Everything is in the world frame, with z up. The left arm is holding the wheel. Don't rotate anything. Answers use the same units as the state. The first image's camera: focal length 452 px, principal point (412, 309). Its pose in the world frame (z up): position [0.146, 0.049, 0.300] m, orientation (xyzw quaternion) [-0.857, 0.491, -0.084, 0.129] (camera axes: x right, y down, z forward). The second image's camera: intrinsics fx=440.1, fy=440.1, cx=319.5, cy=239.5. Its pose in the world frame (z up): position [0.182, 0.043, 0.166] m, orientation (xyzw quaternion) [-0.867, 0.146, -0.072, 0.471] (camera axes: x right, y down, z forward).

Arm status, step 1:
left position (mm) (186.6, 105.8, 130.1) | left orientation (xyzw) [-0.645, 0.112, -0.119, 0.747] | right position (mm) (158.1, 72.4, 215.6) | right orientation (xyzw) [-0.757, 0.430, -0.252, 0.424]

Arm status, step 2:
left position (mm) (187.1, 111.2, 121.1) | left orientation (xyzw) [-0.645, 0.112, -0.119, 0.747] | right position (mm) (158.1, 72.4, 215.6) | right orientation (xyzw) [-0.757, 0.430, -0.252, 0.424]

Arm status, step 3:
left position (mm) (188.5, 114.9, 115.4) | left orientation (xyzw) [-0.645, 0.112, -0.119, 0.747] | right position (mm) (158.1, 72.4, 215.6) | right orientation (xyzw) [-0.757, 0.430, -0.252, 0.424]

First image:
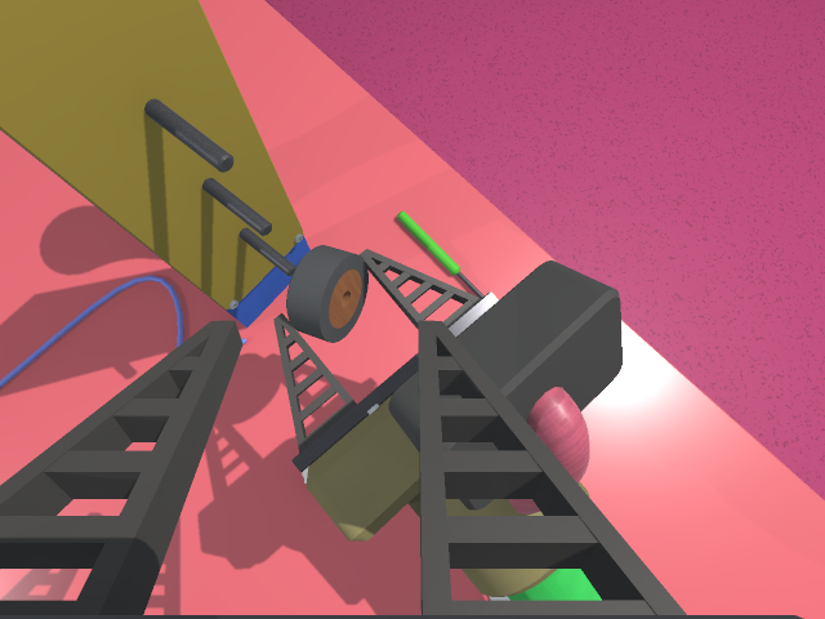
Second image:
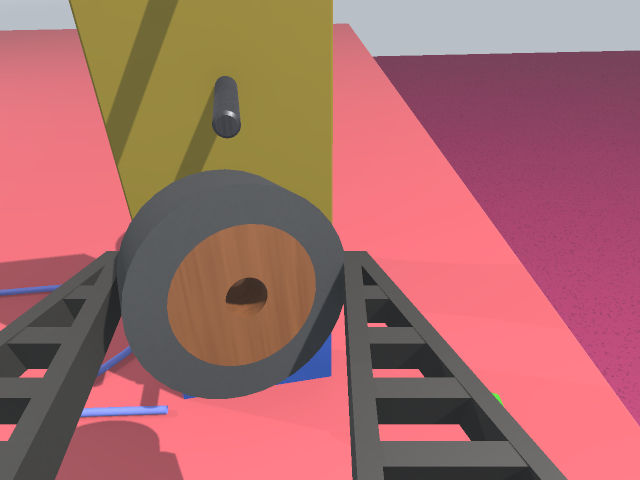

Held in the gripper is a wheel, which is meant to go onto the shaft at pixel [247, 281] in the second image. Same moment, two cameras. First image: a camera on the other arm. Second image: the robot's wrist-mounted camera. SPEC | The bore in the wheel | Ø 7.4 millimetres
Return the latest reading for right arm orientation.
[-0.757, 0.430, -0.252, 0.424]
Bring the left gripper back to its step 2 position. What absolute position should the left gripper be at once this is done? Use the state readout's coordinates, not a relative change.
(187.1, 111.2, 121.1)
